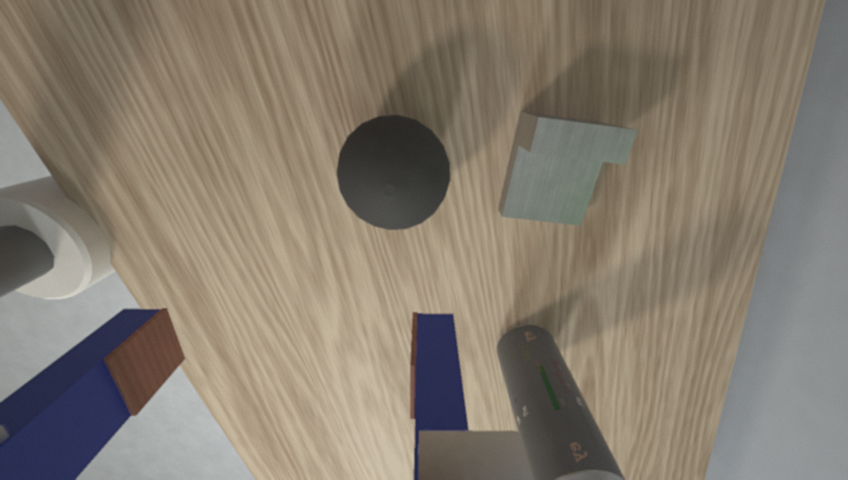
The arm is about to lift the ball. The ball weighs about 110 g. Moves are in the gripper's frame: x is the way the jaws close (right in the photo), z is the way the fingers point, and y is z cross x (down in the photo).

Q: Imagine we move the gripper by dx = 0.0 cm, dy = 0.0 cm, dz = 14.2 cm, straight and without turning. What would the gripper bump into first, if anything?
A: The ball
